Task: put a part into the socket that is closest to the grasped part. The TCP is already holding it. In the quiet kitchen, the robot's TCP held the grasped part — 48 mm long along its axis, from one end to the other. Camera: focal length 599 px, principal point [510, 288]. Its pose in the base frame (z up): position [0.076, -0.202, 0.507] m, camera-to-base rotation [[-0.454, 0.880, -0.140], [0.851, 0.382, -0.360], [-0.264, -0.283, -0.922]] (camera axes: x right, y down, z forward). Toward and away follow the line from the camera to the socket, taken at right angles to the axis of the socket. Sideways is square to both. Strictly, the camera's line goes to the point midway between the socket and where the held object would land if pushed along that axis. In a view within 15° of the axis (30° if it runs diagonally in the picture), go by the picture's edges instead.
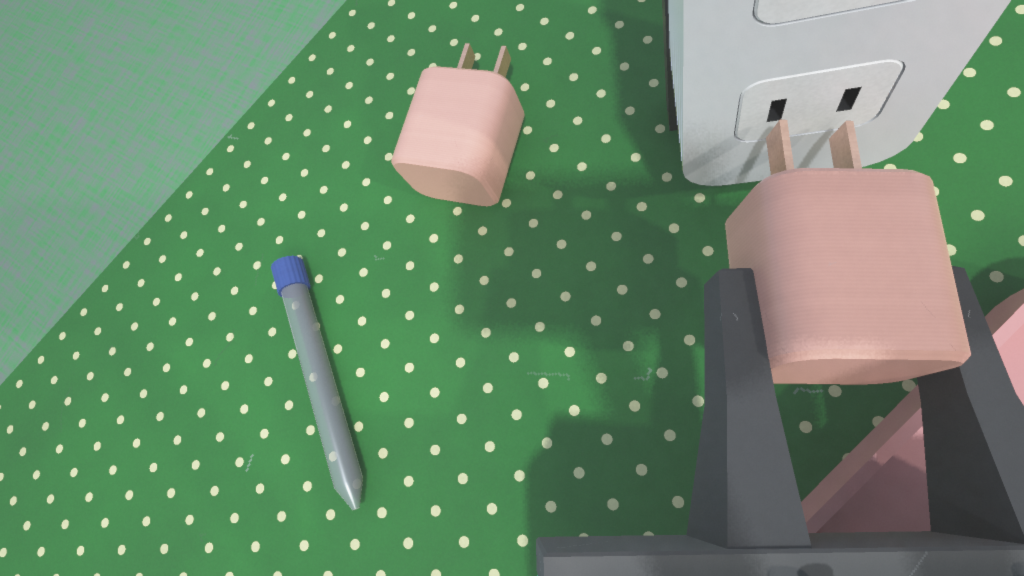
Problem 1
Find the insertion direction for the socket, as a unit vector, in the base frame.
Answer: [-0.88, -0.48, 0.00]
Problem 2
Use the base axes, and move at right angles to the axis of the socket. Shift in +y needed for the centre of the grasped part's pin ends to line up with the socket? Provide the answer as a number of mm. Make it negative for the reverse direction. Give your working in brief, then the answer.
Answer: Move right ≈ 1.3 mm, along [-0.47, 0.85, 0.26]
Move away from the camera ≈ -3.6 mm, along [-0.12, 0.23, -0.97]
y: 1.3 × 0.85 + -3.6 × 0.23 = 0.3 mm
So: 0.3
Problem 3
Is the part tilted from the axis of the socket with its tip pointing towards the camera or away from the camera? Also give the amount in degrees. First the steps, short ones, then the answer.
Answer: If it were straight, the part would be seen about 62° from end-on
It's seen about 60° from end-on
Its back end leans 62 - 60 = 2° towards the camera, so its tip points away from the camera
So: 2° away
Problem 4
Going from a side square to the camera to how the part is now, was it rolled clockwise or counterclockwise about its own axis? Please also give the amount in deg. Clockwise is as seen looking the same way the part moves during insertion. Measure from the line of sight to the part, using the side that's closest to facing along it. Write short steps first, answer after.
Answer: Across its tip, its midline runs from [772, 127] to [844, 128]
Square to the camera, that would run from [769, 137] to [849, 118]
So it's rolled about 30° clockwise
So: 30° clockwise
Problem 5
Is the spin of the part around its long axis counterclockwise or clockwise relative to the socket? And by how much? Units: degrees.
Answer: 16° clockwise
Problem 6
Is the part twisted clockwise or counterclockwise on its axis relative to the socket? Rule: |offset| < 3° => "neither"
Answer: Clockwise
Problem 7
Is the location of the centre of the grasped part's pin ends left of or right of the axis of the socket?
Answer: Left
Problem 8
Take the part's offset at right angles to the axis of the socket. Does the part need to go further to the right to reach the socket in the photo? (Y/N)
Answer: Y
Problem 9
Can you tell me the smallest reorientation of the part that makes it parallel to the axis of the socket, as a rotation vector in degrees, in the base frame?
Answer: [0, 1, 1]
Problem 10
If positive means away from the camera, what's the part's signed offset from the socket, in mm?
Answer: +3.6 mm
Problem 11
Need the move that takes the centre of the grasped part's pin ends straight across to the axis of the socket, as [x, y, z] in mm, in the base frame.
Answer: [-0.2, 0.3, 3.9]
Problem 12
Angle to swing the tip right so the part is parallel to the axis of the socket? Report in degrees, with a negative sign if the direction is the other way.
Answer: -1
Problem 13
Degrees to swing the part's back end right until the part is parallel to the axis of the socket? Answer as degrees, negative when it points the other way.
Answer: 1
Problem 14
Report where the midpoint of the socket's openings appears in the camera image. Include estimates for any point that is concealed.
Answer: [811, 105]
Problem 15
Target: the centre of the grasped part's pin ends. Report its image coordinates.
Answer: [808, 128]
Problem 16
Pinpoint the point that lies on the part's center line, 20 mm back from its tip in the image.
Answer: [822, 221]
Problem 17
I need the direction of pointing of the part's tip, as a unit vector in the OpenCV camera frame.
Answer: [0.01, -0.95, 0.30]
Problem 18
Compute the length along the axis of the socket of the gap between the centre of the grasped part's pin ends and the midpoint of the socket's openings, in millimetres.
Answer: 2.6
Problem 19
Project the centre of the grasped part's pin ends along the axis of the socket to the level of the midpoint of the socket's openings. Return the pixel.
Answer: [806, 116]
